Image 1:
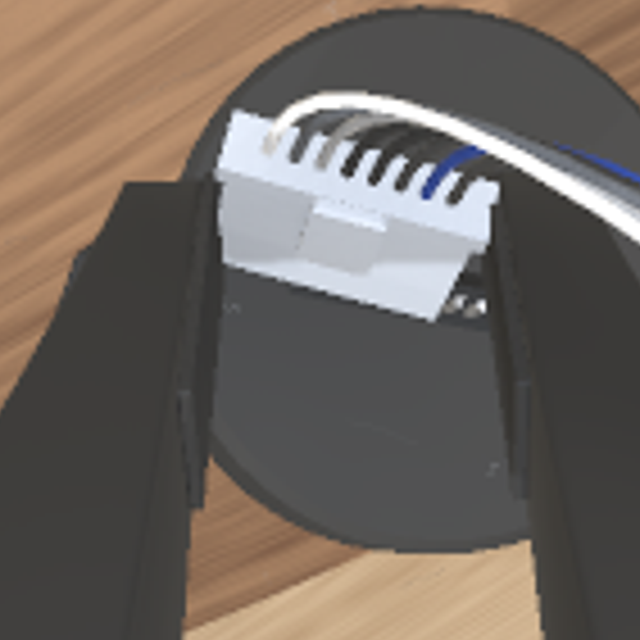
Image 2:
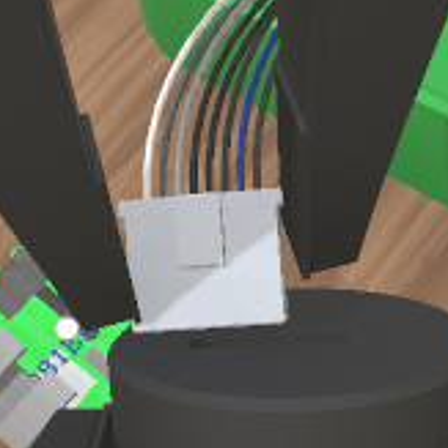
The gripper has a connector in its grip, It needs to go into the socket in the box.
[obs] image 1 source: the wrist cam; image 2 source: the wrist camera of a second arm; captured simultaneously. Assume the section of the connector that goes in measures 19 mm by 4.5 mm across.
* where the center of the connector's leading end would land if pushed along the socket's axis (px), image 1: (323, 270)
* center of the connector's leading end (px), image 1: (327, 267)

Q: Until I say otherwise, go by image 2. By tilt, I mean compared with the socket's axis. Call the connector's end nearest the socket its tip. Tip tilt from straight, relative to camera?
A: 15.0° toward the camera.

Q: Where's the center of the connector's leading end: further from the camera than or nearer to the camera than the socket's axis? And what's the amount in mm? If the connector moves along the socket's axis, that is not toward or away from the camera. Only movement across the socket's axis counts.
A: further, 0.5 mm
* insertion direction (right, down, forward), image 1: [-0.19, 0.30, 0.93]
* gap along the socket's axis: 1.8 mm

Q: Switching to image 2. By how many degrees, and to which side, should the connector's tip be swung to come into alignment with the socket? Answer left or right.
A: 1.7 degrees, left

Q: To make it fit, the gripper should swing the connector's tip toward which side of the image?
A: Left
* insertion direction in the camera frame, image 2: [0.02, 0.96, 0.28]
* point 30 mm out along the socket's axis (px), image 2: (260, 100)

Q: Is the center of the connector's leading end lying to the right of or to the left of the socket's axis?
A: left
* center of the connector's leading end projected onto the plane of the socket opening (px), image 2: (211, 341)
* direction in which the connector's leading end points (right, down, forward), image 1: [-0.19, 0.54, 0.82]
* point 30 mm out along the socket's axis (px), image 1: (493, 224)

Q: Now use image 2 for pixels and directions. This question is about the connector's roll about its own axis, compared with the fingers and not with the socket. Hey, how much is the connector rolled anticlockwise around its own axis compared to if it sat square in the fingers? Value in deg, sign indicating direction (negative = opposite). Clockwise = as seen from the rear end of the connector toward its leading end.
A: -14.2
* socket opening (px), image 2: (267, 340)
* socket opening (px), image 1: (406, 287)

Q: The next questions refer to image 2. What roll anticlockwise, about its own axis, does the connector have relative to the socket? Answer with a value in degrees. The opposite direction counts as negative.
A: -5.2

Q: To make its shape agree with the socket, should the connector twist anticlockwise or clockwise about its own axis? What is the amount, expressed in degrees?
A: anticlockwise, 5.2°
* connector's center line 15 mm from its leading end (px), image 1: (356, 185)
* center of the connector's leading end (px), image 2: (210, 327)
